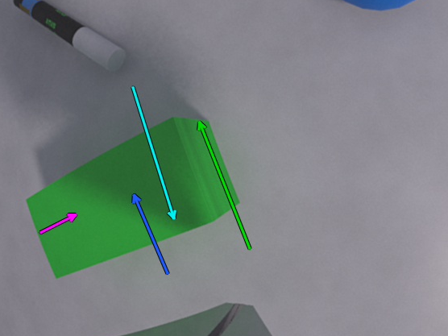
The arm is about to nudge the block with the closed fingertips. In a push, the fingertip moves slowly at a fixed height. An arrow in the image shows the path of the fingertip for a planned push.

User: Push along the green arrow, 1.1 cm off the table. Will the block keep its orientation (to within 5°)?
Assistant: No.
